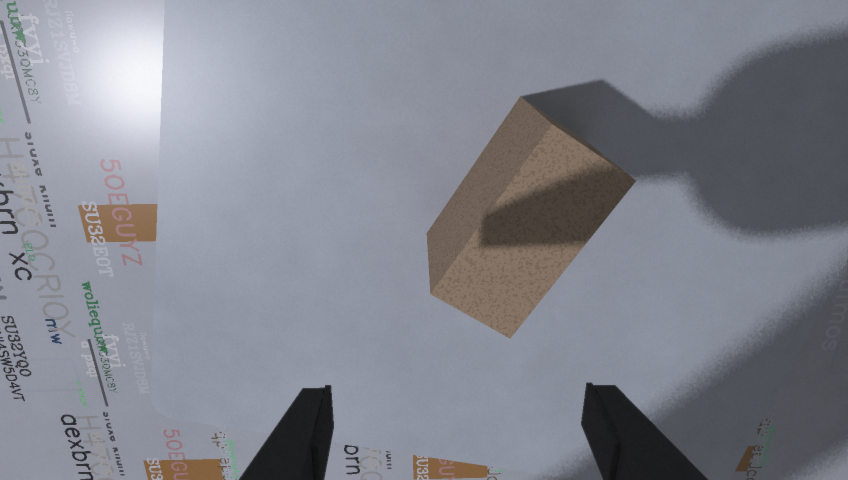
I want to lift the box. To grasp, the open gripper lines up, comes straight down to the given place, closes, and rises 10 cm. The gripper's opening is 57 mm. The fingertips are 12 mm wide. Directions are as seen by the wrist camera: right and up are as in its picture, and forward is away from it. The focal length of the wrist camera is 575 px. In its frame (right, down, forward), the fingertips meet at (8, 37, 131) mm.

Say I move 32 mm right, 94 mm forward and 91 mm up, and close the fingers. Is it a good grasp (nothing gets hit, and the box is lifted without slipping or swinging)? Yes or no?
No

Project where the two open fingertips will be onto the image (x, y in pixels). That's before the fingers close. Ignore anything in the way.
(452, 102) and (597, 102)

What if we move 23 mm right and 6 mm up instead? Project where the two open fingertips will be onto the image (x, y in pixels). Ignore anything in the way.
(435, 378) and (684, 376)

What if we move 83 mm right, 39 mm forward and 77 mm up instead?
(636, 106) and (828, 106)

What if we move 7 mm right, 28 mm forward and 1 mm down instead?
(374, 380) and (580, 378)

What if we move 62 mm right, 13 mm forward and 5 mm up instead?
(590, 371) and (816, 369)

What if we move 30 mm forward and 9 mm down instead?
(350, 408) and (553, 406)

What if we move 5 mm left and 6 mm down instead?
(309, 430) and (560, 427)
